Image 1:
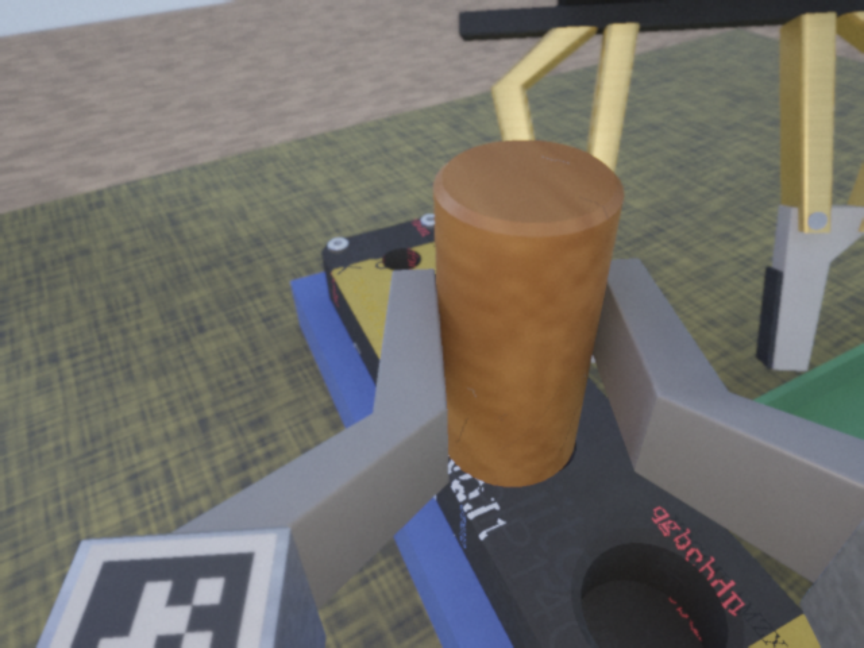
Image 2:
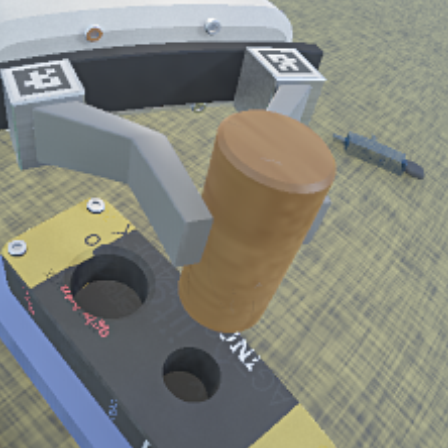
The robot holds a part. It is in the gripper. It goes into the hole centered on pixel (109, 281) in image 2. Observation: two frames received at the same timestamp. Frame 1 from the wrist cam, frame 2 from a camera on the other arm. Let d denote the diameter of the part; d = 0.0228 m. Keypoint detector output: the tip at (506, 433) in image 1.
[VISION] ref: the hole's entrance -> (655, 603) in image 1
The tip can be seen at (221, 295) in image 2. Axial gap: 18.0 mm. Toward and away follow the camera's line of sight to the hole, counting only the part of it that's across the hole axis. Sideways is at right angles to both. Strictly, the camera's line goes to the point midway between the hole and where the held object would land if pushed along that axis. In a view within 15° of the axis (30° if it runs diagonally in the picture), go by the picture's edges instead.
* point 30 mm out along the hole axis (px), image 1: (701, 498)
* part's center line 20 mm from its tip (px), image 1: (513, 348)
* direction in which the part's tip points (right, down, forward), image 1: [0.02, 0.76, 0.65]
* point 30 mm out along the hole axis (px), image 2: (115, 211)
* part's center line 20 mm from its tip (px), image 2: (242, 244)
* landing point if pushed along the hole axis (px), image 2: (206, 330)
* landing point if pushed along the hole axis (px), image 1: (502, 493)
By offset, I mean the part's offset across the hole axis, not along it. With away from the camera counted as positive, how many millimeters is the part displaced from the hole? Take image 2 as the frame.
-7.9 mm
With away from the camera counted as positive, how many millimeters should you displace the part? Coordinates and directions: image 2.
7.9 mm
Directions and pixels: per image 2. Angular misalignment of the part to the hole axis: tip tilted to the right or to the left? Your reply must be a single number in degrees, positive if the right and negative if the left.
0
